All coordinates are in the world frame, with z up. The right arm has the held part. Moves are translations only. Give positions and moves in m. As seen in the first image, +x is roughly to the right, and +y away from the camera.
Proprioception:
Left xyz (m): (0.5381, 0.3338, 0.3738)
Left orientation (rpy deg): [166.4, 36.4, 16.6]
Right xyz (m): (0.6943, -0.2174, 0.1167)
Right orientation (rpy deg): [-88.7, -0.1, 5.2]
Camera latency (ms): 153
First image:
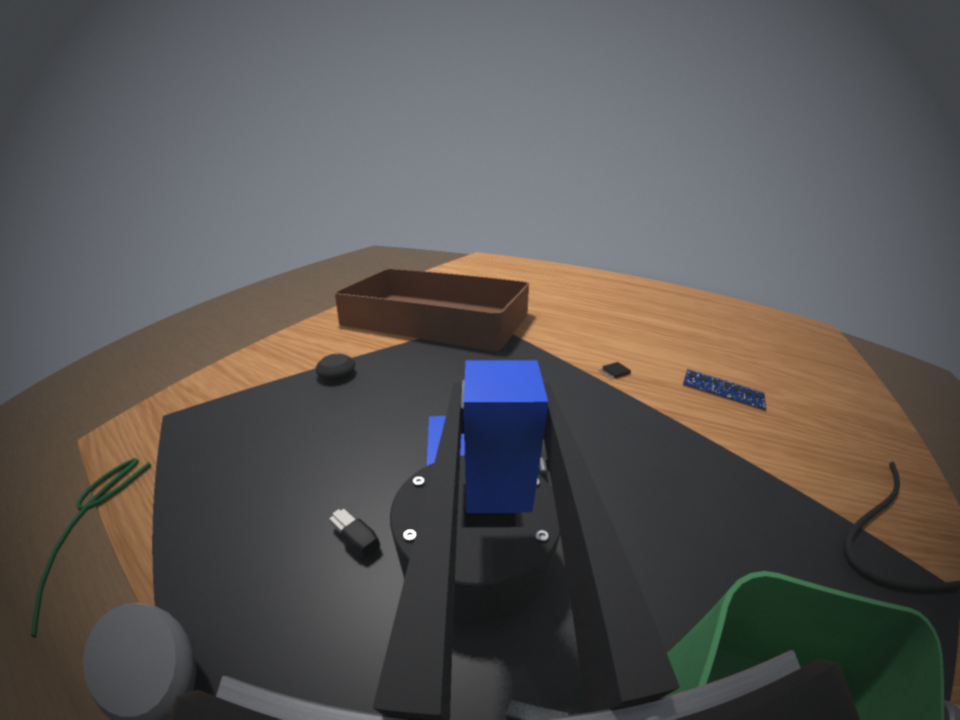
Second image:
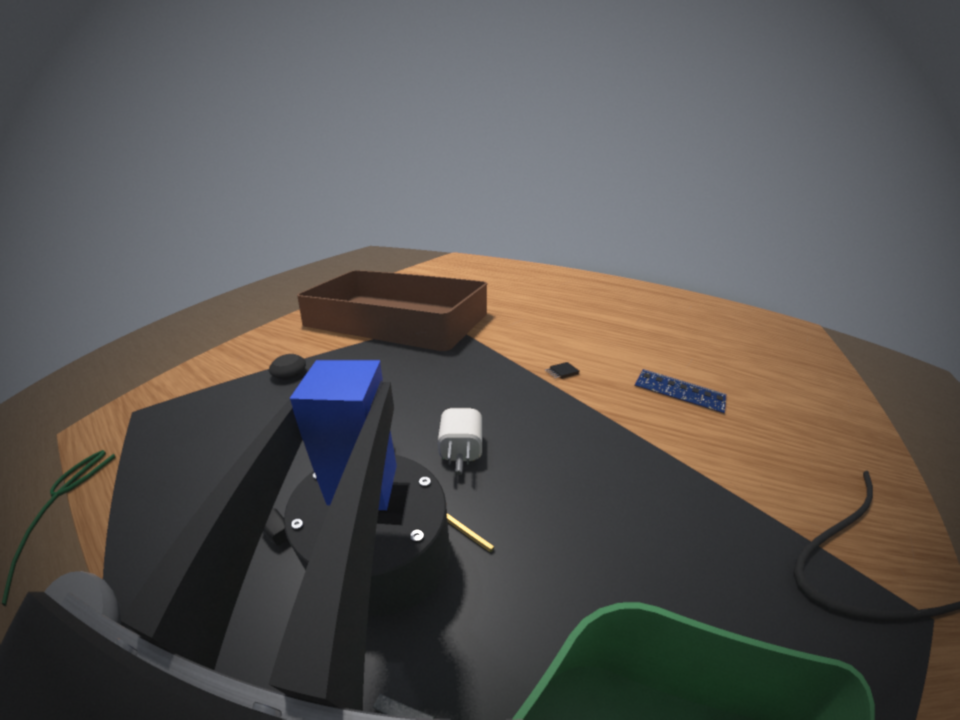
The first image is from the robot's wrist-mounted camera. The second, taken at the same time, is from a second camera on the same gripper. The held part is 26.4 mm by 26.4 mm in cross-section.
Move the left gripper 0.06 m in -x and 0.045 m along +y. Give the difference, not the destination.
(-0.0600, 0.0450, 0.0000)
